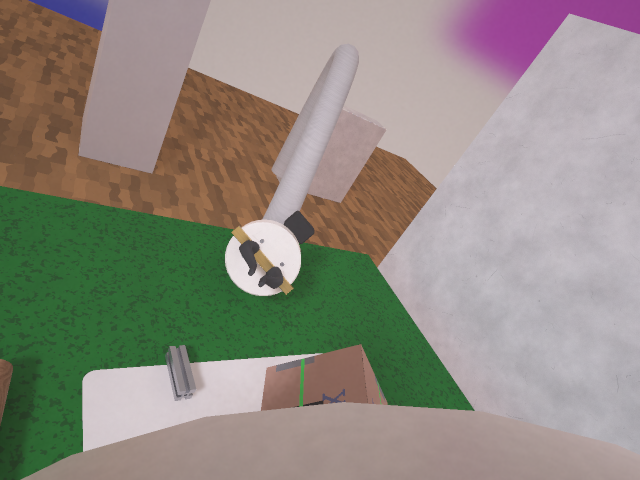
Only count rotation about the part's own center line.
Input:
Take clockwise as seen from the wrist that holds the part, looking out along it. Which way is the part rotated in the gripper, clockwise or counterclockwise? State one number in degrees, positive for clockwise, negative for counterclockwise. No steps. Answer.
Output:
-19
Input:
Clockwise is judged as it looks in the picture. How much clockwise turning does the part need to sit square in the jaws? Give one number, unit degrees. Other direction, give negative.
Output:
+19
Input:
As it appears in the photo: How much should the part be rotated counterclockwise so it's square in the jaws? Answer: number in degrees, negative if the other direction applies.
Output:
-19
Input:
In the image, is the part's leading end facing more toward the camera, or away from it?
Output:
away
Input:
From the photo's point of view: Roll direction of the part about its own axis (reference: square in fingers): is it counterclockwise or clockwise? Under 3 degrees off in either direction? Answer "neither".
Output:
counterclockwise
